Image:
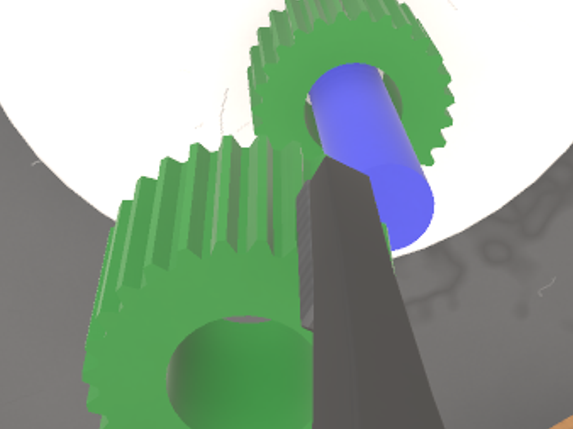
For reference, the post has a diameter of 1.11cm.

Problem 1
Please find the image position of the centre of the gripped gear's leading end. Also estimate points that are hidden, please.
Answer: x=248, y=264
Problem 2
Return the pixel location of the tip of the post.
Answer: x=387, y=208
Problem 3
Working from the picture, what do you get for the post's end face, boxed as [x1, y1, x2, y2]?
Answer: [340, 163, 434, 251]
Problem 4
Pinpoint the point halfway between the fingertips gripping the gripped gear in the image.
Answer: x=241, y=330
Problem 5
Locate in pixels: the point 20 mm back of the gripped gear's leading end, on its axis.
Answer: x=245, y=376
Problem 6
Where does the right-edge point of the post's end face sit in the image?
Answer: x=433, y=198
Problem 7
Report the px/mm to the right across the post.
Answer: 8.6
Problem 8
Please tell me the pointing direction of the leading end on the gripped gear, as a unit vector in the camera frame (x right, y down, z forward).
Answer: [0.04, -0.51, 0.86]
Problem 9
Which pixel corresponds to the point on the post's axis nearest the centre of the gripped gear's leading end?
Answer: x=414, y=286
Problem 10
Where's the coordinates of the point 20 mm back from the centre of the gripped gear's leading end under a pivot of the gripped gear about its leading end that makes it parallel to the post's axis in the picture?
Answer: x=256, y=356
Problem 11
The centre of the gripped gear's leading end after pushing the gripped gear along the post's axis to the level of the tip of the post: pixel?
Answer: x=241, y=188
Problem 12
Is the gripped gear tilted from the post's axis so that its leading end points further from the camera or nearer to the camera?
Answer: Nearer
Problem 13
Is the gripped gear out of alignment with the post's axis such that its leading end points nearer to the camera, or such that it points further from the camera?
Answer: Nearer
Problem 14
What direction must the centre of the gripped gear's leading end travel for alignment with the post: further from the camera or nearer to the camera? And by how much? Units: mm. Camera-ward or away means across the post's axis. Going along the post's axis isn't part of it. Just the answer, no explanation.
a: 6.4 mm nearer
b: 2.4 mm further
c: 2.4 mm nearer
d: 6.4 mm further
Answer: d
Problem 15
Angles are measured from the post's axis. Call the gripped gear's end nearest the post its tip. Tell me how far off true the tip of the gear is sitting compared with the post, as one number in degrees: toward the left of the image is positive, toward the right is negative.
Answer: -4°
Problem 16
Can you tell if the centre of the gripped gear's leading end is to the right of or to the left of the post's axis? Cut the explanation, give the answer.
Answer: Left
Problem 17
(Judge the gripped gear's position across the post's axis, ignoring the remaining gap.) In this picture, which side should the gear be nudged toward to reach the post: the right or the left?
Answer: It should be nudged toward the right.
